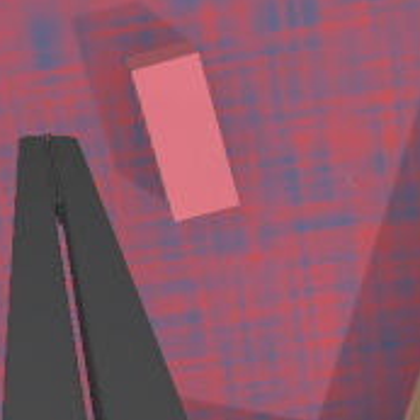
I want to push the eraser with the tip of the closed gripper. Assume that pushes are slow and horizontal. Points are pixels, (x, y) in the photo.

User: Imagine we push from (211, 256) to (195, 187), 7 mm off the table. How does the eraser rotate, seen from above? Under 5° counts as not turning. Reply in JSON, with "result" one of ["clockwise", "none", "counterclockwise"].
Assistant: {"result": "none"}
